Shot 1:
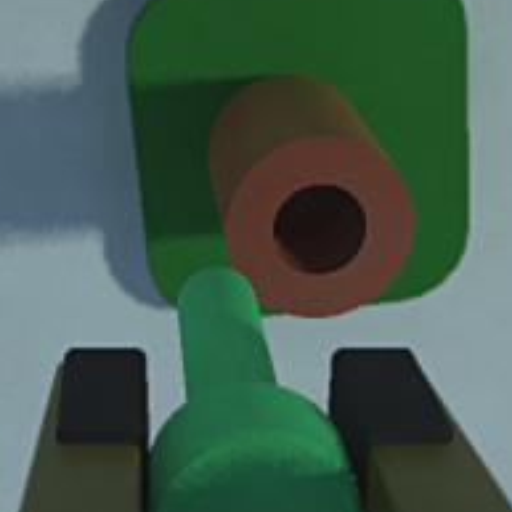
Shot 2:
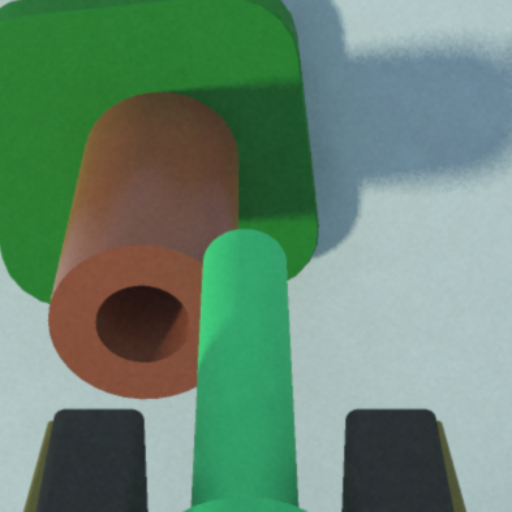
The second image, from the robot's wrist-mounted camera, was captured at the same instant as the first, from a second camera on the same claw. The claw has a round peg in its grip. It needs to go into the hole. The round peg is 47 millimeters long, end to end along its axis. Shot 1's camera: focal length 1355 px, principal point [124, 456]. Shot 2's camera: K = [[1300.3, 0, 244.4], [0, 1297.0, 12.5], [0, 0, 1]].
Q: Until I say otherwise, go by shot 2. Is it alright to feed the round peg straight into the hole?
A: Not yet. Move the round peg 9.5 mm to the left and 8.2 mm away from the viewer. Then guide it straight in.
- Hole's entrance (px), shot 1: [319, 230]
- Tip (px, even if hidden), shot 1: [216, 303]
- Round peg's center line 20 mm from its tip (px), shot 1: [229, 380]
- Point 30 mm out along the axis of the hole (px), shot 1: [368, 341]
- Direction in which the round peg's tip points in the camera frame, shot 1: [0.00, -0.44, 0.90]
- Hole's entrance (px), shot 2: [142, 324]
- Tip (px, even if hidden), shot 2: [244, 261]
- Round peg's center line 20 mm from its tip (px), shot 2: [244, 403]
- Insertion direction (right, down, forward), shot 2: [0.00, -0.41, 0.91]
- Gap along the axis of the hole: 0.2 mm
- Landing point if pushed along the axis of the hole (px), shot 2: [244, 260]
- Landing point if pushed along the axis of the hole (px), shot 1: [215, 302]
